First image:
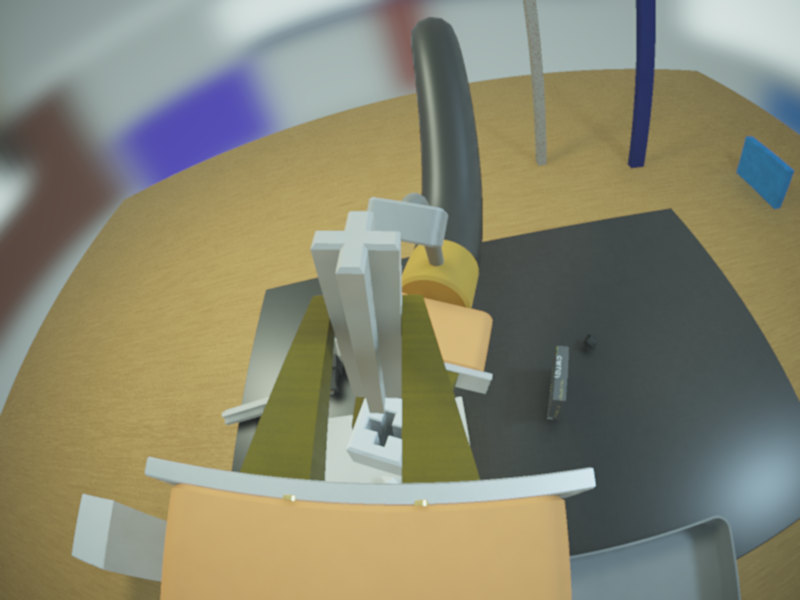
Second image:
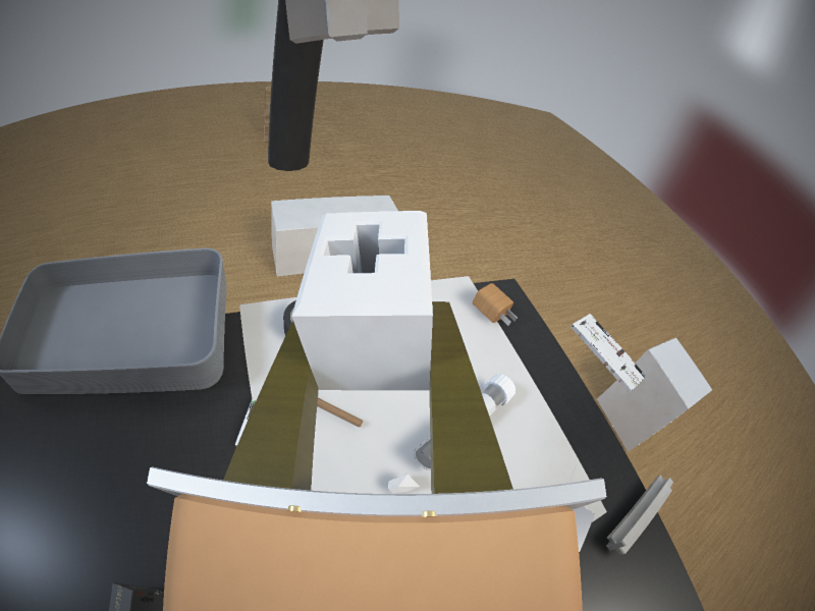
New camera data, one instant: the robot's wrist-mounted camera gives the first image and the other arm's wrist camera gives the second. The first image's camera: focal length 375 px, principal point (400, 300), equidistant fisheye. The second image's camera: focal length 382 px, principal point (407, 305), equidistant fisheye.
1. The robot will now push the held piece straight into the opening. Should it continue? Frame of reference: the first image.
Not yet. Turn the held piece 14° clockwise, as seen from its tail end. Then slide it straight in.

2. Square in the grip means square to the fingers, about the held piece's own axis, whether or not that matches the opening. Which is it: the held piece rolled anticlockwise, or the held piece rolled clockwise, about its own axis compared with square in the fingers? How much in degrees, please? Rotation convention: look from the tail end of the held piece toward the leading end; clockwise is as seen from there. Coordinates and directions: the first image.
3° clockwise
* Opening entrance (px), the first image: (384, 428)
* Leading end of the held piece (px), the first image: (379, 391)
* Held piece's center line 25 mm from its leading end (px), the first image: (375, 370)
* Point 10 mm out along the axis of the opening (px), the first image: (384, 423)
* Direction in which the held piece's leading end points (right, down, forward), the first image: [0.01, 0.60, 0.80]
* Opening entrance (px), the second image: (364, 244)
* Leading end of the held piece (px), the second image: (344, 36)
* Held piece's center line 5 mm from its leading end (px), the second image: (342, 15)
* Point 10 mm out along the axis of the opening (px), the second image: (361, 217)
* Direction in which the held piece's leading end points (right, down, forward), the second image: [0.02, 0.69, 0.72]
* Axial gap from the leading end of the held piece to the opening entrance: 61 mm
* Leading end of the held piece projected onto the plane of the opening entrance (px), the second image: (364, 245)
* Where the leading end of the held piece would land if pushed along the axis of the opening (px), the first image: (384, 428)

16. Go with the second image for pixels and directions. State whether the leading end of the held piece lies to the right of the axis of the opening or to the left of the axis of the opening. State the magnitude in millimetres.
0 mm
